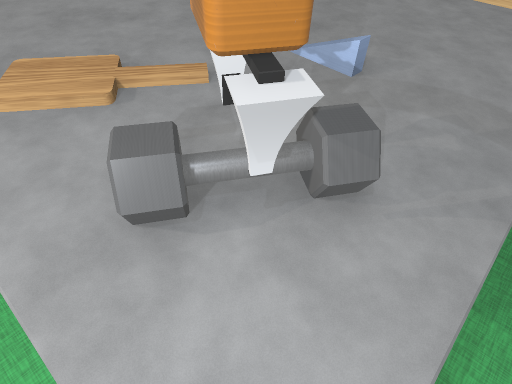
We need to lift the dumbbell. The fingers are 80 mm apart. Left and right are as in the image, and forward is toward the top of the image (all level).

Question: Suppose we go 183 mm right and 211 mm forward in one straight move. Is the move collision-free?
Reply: No.
